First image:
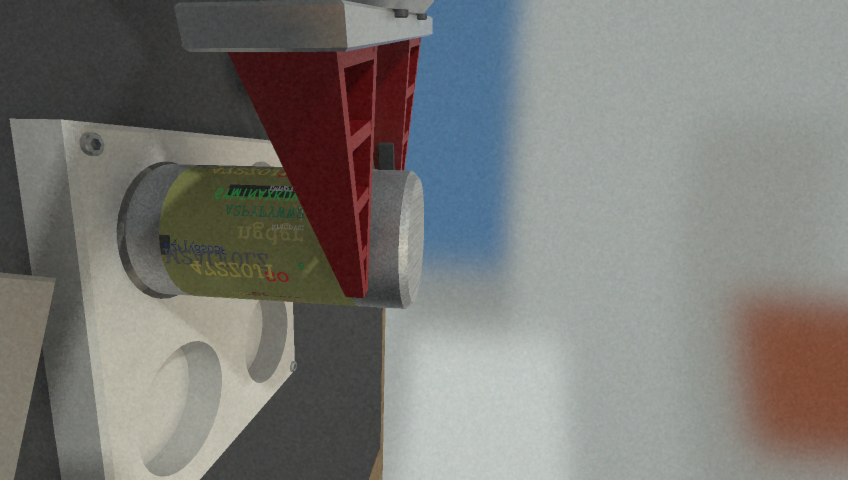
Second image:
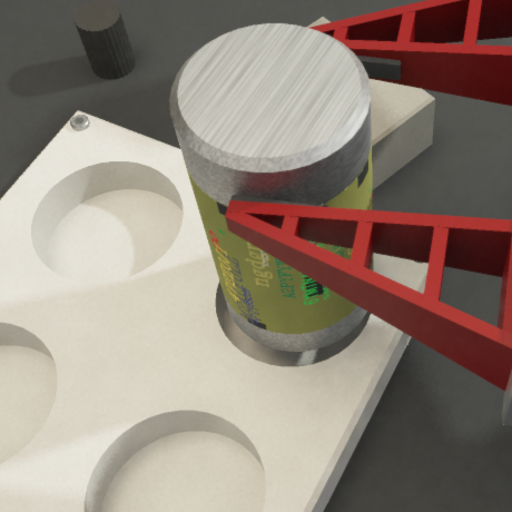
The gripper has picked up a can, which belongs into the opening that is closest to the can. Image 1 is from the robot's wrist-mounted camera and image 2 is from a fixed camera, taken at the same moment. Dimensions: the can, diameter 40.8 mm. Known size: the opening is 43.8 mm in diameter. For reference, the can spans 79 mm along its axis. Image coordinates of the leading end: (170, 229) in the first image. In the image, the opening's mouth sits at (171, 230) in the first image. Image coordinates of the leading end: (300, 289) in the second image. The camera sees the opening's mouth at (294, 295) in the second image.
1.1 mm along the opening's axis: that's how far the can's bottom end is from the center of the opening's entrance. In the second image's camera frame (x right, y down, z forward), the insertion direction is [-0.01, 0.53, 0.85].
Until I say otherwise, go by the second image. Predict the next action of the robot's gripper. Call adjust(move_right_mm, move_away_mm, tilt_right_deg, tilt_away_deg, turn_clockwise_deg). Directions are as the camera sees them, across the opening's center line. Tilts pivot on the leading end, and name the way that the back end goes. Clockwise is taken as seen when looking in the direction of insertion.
adjust(-1.8, -1.1, 0, 0, 0)
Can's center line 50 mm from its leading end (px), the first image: (322, 235)
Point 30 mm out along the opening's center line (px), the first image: (260, 234)
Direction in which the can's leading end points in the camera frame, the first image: [-0.99, -0.04, 0.11]
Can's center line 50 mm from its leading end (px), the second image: (283, 176)
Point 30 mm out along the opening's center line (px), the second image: (284, 234)
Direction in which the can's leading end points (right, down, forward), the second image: [-0.01, 0.53, 0.85]
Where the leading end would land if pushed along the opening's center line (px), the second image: (300, 291)
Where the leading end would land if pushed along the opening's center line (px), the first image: (167, 229)
